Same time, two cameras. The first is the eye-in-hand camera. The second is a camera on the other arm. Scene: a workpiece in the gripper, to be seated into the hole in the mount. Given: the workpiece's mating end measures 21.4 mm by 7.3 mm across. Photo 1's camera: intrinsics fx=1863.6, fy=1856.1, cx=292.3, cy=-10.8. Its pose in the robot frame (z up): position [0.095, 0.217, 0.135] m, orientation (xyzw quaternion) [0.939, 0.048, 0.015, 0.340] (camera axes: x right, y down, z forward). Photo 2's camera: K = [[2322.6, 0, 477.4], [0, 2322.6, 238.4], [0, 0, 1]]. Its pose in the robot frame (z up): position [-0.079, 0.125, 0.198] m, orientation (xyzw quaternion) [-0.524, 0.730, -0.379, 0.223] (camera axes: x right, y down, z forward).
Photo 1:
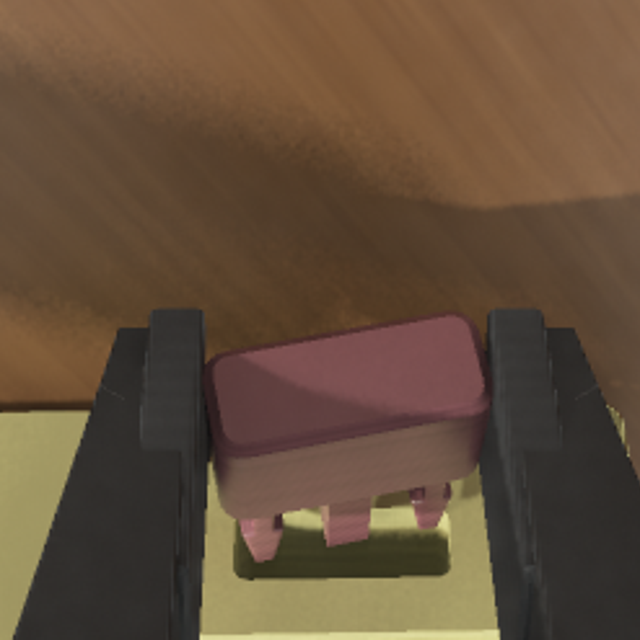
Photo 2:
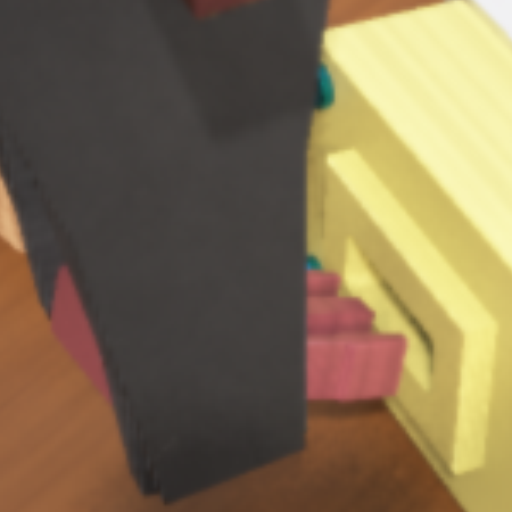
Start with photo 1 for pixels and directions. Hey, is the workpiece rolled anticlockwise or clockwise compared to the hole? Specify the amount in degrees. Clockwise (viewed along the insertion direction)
11° anticlockwise
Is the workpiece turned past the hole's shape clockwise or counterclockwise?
counterclockwise
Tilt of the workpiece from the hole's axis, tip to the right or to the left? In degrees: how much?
2° left
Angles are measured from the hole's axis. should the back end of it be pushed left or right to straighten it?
left
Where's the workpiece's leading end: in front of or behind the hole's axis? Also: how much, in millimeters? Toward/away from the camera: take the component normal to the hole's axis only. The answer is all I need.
2 mm behind
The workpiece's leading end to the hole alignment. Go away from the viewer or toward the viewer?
Toward
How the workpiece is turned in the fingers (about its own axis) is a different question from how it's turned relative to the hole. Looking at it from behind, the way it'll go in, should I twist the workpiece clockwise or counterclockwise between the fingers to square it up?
clockwise
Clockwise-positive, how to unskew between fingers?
+11°
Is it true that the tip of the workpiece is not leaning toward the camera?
Yes
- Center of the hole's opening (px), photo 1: [341, 542]
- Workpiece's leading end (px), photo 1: [340, 510]
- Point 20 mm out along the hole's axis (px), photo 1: [337, 424]
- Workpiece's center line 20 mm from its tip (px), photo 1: [344, 438]
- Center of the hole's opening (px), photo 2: [388, 312]
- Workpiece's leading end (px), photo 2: [364, 331]
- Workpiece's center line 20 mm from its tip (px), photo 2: [209, 337]
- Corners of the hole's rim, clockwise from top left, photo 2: [347, 230], [435, 342], [430, 398], [344, 284]
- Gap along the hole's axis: 3 mm
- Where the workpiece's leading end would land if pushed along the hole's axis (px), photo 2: [387, 325]
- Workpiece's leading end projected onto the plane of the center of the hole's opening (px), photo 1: [340, 527]
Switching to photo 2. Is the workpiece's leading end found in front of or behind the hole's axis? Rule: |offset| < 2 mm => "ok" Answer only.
ok
